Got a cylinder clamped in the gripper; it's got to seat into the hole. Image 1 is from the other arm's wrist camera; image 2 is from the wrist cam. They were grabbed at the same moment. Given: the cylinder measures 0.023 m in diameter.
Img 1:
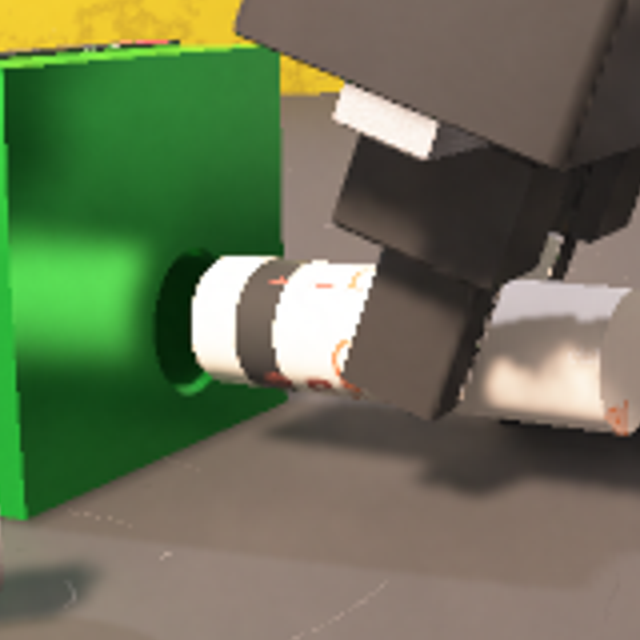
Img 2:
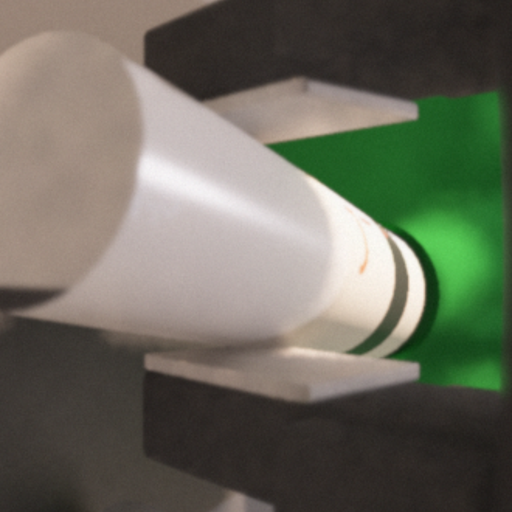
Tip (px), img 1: [231, 318]
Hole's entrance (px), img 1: [193, 320]
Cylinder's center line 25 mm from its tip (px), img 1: [344, 331]
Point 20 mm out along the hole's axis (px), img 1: [288, 328]
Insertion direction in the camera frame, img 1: [-0.95, -0.07, 0.32]
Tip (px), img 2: [358, 294]
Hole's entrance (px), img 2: [368, 294]
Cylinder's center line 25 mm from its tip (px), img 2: [302, 272]
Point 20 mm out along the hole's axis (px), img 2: [328, 296]
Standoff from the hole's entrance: 8.3 mm
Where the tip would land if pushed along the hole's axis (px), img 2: [373, 293]
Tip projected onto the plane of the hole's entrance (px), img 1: [193, 315]
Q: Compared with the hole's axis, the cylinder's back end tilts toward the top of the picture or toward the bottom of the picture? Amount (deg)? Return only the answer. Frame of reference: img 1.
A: Down, 1°
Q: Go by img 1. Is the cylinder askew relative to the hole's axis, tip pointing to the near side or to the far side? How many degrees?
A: Far side, 7°
